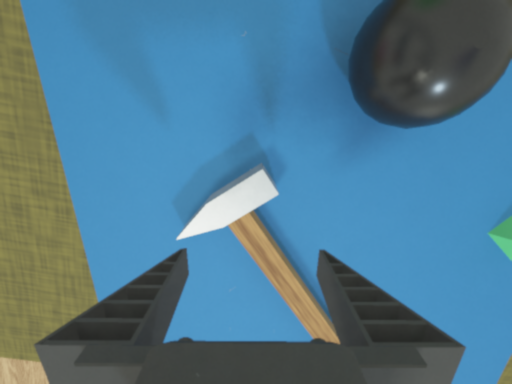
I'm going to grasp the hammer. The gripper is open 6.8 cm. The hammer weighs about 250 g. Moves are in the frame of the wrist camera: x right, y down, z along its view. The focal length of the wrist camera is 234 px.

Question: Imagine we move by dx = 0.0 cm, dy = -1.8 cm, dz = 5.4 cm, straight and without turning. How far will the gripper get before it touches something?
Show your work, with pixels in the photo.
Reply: Path of the gripper's tip: [252, 262] to [253, 216]
Height above the table: 6.8 cm to 1.1 cm
After 4.8 cm, a finger hits the hammer at [205, 211].
Answer: About 4.8 cm
